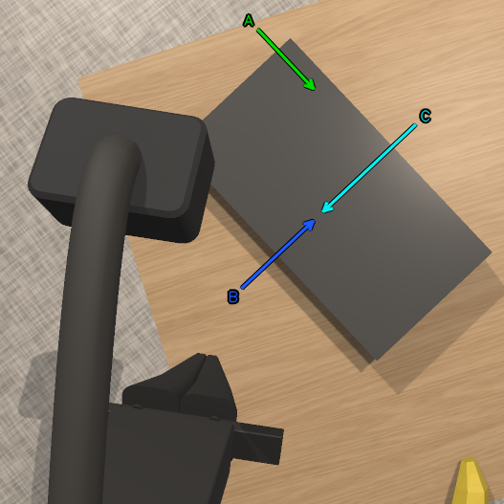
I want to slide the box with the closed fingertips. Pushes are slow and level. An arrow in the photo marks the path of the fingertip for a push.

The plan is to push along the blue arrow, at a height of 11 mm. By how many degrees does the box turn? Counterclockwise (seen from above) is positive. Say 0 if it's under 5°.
0
